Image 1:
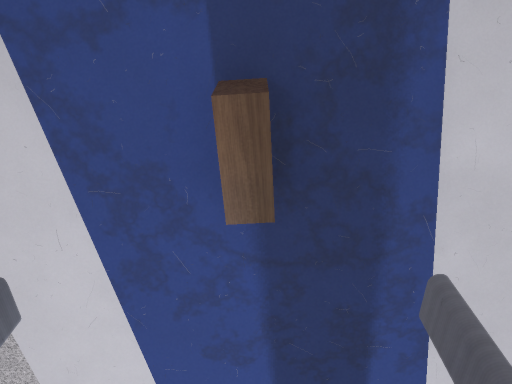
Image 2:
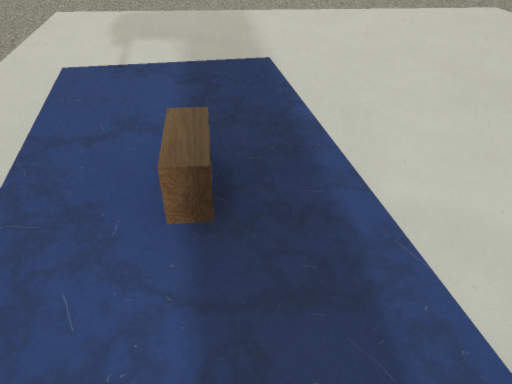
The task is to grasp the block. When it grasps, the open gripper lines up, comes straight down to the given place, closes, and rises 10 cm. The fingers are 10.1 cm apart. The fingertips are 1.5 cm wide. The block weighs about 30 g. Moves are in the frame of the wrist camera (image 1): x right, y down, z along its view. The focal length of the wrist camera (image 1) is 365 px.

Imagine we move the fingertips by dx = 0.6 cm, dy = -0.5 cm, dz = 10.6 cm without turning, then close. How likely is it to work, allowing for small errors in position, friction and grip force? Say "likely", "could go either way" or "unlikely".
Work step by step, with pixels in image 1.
Open fingertips: [156, 231] and [342, 230]
Their height above the table: 1.7 cm
Way in: clear.
Between the pads: nothing. They close 0.7 cm to the side of it.
Answer: unlikely
